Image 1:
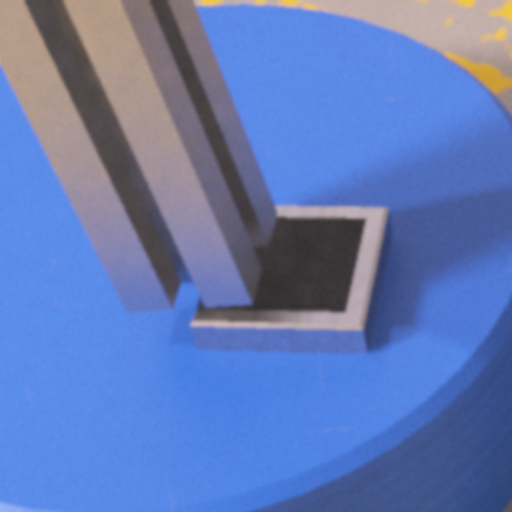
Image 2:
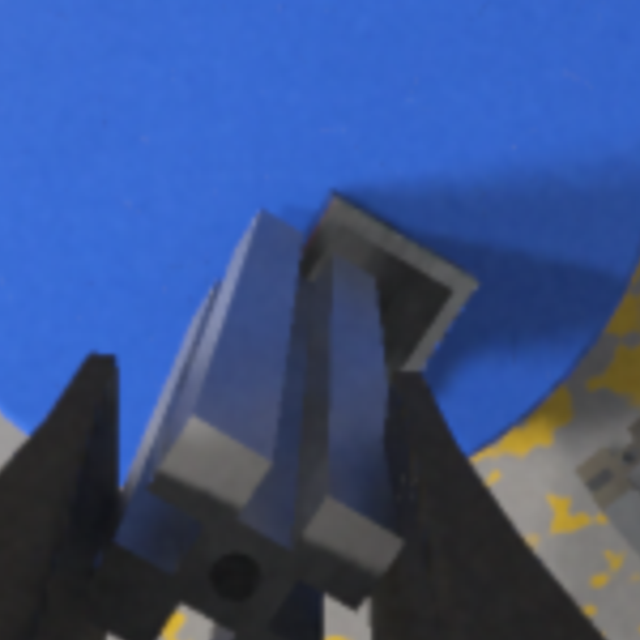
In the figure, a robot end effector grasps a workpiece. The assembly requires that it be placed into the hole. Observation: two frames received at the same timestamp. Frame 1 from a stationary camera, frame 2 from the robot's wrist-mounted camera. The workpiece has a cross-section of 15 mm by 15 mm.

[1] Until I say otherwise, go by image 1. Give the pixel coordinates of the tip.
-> (203, 261)

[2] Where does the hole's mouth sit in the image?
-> (291, 262)

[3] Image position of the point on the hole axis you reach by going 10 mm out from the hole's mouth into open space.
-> (275, 198)

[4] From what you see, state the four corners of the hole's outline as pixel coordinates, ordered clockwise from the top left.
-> (239, 215), (367, 217), (345, 312), (212, 309)

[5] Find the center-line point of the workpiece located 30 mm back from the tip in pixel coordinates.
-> (107, 50)

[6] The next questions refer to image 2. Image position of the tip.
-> (283, 298)

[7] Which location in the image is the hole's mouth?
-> (362, 313)

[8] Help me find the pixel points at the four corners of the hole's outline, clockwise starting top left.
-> (341, 223), (454, 290), (382, 399), (270, 337)

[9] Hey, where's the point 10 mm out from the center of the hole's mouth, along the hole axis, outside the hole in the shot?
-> (372, 340)

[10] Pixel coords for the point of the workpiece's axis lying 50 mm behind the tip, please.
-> (261, 426)

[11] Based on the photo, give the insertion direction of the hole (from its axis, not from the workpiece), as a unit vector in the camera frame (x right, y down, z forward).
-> [-0.06, -0.37, 0.93]

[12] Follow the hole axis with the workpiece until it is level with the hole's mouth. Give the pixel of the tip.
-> (281, 292)

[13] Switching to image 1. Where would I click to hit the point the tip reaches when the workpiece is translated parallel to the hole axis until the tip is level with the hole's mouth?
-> (207, 276)

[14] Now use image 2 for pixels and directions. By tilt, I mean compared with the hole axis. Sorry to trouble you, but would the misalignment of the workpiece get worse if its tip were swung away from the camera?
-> Yes

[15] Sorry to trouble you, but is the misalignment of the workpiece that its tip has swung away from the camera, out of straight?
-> Yes

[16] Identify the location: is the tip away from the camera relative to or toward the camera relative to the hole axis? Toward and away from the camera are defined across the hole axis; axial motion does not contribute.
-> Toward

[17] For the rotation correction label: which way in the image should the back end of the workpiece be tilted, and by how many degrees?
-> Right, 4°

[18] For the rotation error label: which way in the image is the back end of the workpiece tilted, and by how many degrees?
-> Left, 4°

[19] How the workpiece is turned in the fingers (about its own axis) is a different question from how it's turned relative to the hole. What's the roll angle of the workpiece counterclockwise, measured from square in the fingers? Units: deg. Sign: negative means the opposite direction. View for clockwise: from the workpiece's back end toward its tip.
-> -28

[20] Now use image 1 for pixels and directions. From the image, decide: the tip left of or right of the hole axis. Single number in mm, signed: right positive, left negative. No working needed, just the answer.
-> -9.7

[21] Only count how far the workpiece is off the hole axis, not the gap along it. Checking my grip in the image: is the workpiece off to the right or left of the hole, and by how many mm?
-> Left, 9.7 mm

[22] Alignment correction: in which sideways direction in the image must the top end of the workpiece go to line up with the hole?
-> Right

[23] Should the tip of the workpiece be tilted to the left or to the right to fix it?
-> The tip should be tilted to the left.
